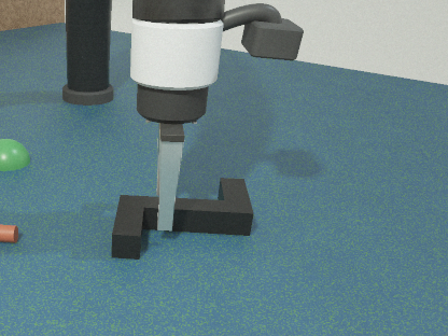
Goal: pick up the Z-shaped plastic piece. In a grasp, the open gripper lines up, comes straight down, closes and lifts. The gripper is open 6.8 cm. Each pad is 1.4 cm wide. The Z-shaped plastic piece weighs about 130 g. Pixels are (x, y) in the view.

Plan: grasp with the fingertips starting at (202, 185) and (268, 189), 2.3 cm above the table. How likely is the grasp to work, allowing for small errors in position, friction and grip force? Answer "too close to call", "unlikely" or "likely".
too close to call
